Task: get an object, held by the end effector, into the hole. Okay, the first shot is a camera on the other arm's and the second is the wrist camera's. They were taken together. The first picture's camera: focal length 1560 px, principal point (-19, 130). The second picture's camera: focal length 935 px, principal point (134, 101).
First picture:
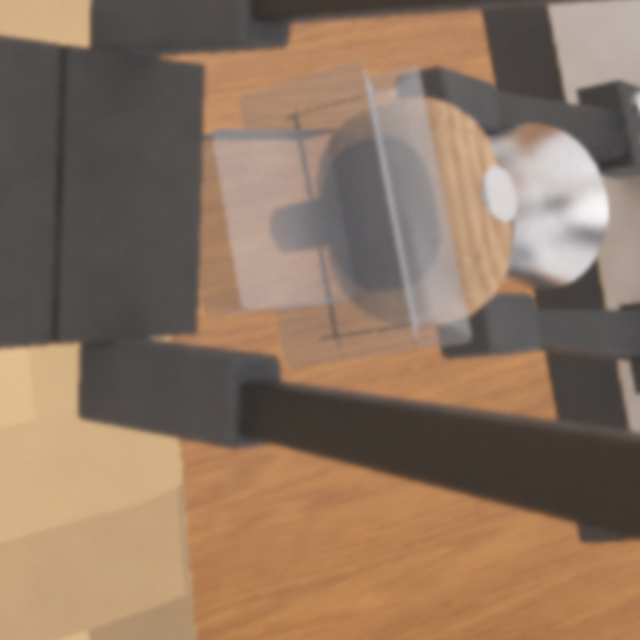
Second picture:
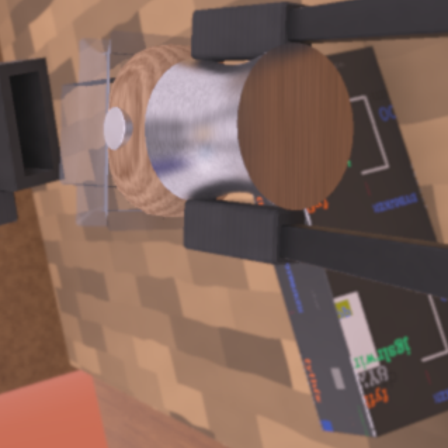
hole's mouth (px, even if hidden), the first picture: (153, 197)
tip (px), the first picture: (208, 223)
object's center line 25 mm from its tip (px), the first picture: (330, 216)
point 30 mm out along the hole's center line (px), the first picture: (292, 201)
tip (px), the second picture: (72, 134)
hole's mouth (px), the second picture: (31, 123)
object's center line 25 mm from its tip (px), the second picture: (126, 132)
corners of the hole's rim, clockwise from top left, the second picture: (8, 75), (38, 70), (53, 169), (25, 177)
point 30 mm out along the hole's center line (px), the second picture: (101, 123)
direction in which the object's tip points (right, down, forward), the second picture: [-0.50, 0.05, 0.87]
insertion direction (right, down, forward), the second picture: [-0.58, 0.02, 0.81]
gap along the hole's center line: 14.1 mm
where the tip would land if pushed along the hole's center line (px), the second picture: (41, 134)
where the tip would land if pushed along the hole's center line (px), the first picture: (137, 222)
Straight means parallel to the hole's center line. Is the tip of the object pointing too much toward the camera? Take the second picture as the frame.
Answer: No
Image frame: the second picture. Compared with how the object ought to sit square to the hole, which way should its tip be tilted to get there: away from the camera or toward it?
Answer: Toward it
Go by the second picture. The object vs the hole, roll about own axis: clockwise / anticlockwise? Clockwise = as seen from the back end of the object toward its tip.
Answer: clockwise
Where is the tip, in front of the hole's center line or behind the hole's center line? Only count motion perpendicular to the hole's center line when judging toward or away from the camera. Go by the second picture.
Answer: behind
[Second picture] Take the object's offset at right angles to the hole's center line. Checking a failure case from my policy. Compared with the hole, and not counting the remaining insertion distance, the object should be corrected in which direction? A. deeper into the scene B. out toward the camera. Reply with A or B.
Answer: B
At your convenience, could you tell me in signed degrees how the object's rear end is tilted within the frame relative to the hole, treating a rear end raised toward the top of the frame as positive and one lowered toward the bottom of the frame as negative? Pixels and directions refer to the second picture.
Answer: +2°
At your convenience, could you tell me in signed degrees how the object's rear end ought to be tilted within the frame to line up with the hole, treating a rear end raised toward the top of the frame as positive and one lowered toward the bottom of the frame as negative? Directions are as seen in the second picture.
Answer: -2°
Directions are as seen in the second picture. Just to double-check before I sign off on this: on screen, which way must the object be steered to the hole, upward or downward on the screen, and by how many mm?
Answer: Upward, 2.5 mm
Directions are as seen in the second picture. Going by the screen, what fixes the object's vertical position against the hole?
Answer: Bring it higher
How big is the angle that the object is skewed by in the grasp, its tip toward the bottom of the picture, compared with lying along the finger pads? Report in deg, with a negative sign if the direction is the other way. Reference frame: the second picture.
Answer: 3
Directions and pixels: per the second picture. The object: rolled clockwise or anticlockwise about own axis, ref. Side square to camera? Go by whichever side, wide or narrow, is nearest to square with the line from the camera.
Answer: clockwise
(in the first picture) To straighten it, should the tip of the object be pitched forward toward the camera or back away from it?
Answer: The tip should be pitched forward toward the camera.
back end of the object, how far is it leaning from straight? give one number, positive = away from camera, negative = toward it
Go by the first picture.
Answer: -5°
